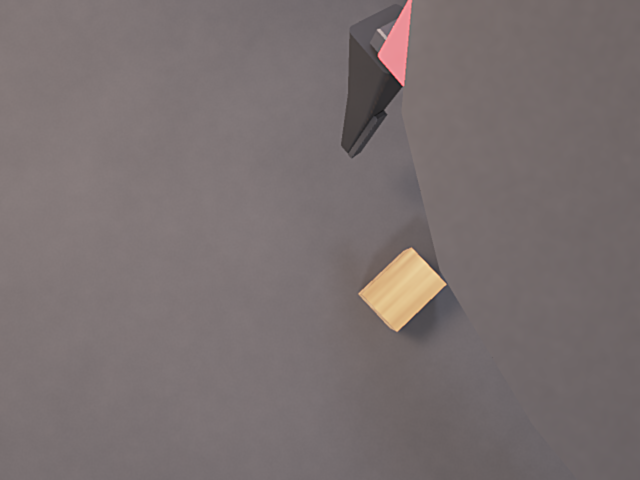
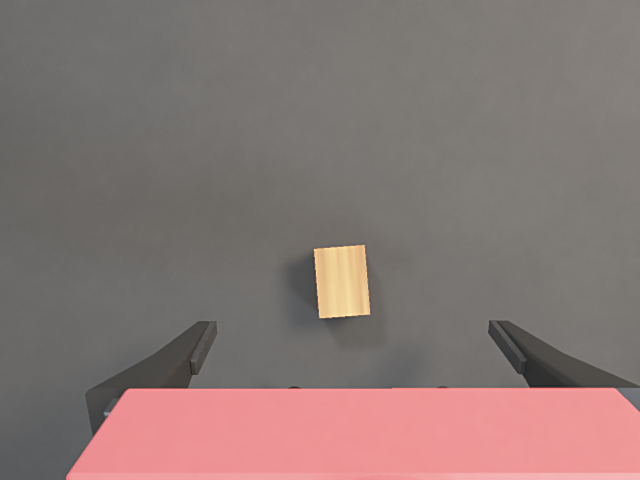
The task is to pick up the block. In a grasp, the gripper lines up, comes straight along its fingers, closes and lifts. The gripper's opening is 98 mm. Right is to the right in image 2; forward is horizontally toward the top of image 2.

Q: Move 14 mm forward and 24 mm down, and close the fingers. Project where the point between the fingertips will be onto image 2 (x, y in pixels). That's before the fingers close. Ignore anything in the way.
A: [348, 284]

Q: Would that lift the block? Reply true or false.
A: true

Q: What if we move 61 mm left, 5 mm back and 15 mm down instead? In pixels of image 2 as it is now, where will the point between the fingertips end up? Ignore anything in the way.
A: [196, 332]
